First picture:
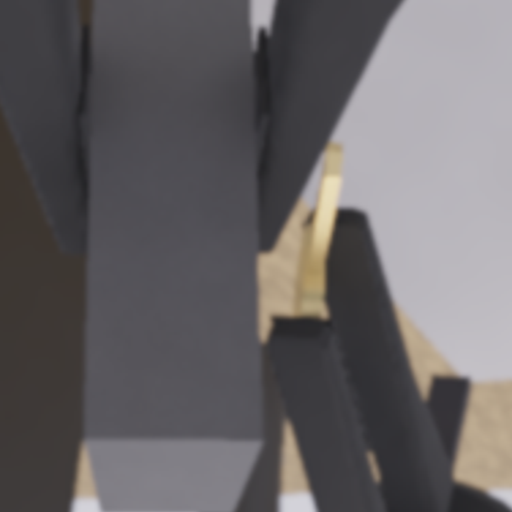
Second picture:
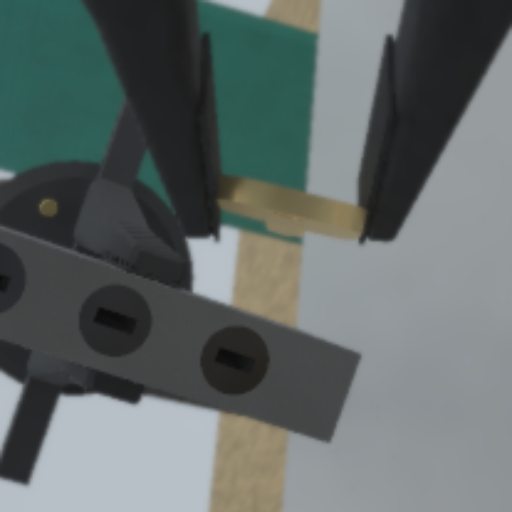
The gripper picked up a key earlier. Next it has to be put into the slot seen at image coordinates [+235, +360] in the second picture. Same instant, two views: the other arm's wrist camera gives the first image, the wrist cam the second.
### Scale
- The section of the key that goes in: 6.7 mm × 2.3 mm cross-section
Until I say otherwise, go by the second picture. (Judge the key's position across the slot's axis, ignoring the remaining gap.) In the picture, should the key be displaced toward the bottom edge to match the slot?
Yes
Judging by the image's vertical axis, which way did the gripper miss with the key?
Up
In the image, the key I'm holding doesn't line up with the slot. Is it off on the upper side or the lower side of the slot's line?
upper
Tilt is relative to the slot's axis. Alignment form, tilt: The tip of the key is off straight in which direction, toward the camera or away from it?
The tip is off straight by 16.7° away from the camera.
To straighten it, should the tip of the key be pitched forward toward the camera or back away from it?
The tip should be pitched forward toward the camera.
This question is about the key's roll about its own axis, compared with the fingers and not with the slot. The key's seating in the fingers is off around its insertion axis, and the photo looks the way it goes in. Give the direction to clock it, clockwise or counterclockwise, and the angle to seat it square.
counterclockwise, 12.8°
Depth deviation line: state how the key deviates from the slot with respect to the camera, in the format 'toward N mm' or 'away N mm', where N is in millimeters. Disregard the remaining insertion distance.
away 1.2 mm
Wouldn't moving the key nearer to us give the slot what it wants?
Yes
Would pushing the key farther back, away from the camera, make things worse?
Yes
